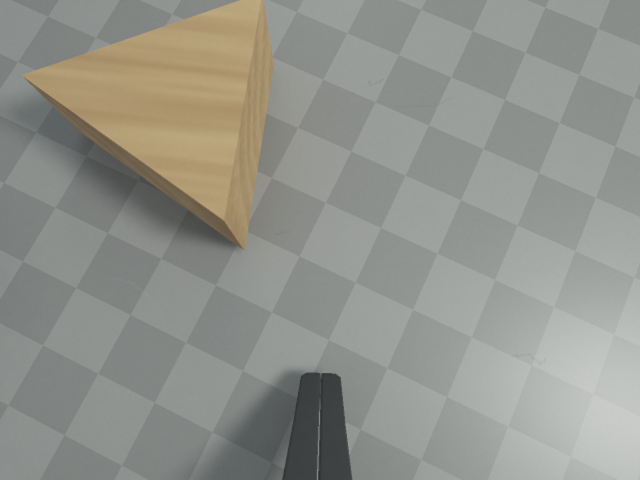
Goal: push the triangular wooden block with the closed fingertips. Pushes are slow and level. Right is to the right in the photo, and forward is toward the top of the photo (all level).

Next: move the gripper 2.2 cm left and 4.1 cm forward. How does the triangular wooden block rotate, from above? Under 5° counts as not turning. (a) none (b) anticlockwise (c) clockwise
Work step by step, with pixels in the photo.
The push goes from (320, 378) to (226, 199).
In the photo, it goes mostly up.
The center of mass is at (186, 122). Projected to the push's height, it's at (196, 140).
The push's line passes through the center of mass.
Pushing up, through the center of mass, slides it with almost no turn.
Answer: a

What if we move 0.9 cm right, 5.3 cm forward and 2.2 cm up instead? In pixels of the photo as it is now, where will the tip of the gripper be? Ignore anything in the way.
(365, 111)
